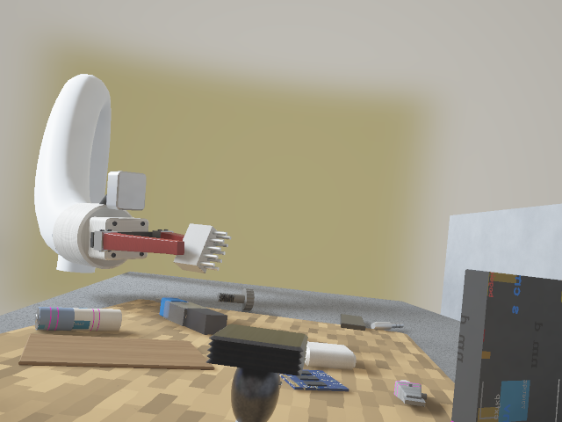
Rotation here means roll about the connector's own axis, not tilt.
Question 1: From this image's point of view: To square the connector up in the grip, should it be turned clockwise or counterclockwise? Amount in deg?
31° counterclockwise
